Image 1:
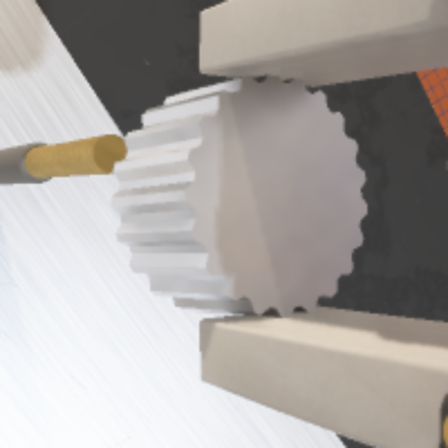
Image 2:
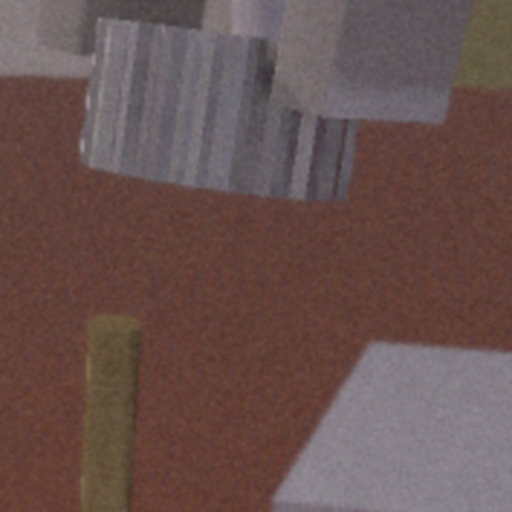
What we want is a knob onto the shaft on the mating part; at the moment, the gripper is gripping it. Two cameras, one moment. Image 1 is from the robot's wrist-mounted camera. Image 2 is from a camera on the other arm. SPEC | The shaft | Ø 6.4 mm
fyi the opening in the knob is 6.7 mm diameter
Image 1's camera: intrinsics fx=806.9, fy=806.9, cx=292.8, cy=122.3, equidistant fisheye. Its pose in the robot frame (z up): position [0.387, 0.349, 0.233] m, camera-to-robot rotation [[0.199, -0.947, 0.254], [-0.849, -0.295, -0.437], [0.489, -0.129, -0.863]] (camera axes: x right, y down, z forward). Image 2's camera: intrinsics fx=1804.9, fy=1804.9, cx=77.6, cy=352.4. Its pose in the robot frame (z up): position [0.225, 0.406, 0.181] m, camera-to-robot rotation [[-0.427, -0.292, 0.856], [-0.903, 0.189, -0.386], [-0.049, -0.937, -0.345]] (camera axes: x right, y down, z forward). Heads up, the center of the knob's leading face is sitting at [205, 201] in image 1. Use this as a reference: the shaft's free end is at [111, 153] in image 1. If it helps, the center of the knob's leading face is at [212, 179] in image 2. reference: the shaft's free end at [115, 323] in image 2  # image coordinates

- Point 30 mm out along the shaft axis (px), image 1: [197, 143]
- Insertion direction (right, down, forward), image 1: [-0.56, 0.08, 0.83]
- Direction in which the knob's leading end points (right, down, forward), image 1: [-0.69, 0.13, 0.71]
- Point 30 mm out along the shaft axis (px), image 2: [128, 74]
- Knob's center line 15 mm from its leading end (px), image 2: [231, 50]
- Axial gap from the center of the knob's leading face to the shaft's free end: 18 mm
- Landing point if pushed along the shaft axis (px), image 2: [202, 328]
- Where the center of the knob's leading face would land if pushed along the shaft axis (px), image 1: [153, 200]
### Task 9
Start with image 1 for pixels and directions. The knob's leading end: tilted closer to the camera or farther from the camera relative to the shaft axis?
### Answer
Closer
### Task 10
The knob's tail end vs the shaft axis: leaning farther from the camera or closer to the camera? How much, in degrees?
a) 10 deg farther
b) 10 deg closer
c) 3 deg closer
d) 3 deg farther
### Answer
a
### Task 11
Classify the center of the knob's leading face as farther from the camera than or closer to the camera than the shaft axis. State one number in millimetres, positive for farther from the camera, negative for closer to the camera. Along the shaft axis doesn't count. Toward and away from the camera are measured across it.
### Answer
7
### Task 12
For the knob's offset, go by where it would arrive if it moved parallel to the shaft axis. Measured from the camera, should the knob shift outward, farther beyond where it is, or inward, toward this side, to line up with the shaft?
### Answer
Inward
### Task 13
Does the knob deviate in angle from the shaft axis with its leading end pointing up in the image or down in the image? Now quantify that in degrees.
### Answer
Down, 3 deg
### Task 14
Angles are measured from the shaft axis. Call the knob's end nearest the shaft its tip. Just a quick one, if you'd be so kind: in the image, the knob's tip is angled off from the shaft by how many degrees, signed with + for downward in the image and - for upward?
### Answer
+3°
